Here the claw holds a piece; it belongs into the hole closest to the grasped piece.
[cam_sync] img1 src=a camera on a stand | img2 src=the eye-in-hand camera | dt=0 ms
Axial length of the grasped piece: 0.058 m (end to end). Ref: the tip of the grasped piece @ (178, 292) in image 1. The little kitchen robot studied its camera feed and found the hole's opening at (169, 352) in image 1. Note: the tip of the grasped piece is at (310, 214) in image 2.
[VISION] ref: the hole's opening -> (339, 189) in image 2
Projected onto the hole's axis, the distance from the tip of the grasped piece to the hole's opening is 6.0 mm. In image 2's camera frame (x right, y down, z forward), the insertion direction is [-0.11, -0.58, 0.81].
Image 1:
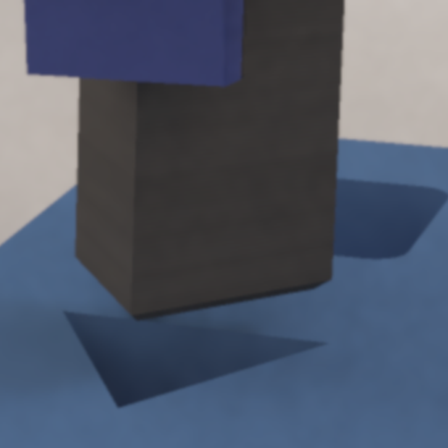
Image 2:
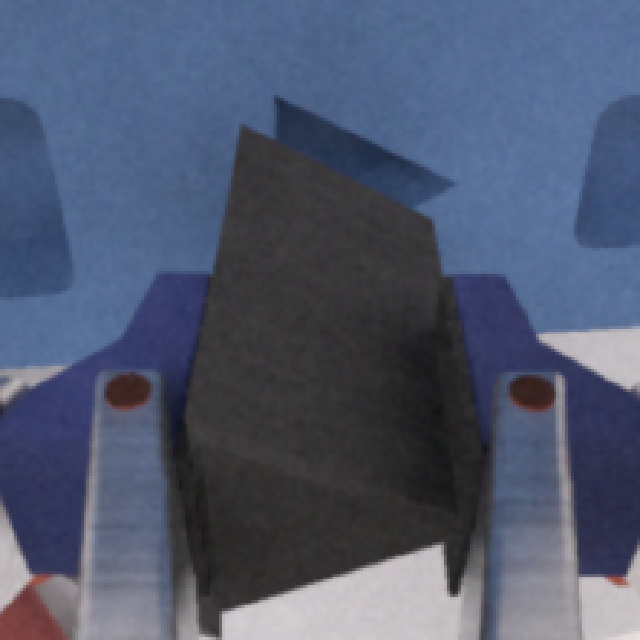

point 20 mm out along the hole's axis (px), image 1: (172, 196)
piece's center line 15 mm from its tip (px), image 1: (182, 172)
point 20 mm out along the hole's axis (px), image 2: (354, 262)
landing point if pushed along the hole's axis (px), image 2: (307, 194)
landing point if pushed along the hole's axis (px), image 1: (177, 338)
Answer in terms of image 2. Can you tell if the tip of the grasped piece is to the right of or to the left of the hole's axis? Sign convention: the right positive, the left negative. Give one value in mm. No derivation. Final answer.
-5
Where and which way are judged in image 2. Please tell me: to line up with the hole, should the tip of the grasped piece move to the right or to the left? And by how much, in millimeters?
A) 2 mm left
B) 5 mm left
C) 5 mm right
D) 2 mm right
C
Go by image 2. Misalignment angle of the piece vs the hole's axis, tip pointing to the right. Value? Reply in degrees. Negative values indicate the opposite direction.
6
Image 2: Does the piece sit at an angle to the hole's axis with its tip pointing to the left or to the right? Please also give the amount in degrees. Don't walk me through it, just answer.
right, 6 degrees
